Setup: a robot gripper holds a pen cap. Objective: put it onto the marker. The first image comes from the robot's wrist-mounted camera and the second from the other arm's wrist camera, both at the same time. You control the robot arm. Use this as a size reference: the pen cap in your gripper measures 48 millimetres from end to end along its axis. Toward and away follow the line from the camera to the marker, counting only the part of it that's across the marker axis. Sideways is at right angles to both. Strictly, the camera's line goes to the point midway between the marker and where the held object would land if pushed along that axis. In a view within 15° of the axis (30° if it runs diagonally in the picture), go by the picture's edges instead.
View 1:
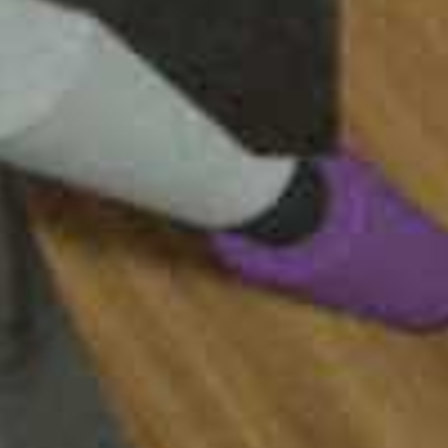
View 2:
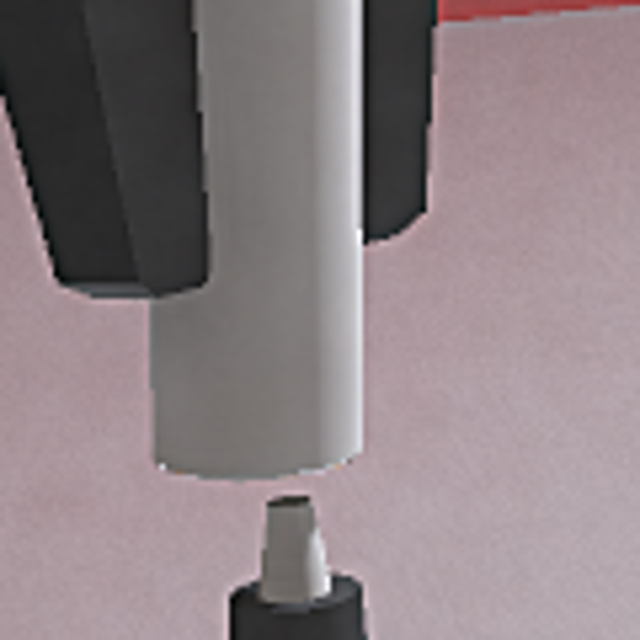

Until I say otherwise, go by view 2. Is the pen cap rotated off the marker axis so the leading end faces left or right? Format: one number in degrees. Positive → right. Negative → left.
-3
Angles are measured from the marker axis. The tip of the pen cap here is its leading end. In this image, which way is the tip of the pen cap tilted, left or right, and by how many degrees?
Left, 3 degrees
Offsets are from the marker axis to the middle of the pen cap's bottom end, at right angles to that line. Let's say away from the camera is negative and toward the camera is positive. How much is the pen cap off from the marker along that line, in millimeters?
-1 mm
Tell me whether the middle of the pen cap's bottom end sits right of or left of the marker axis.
Left
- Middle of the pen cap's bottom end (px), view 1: (215, 145)
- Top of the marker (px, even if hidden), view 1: (235, 173)
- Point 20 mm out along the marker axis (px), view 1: (155, 127)
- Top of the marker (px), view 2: (289, 501)
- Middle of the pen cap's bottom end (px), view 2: (258, 454)
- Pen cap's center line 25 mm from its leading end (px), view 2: (253, 62)
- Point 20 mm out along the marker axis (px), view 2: (271, 189)
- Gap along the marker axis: 3 mm
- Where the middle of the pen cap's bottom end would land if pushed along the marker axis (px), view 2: (260, 501)
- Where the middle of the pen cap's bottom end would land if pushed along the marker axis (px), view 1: (226, 152)
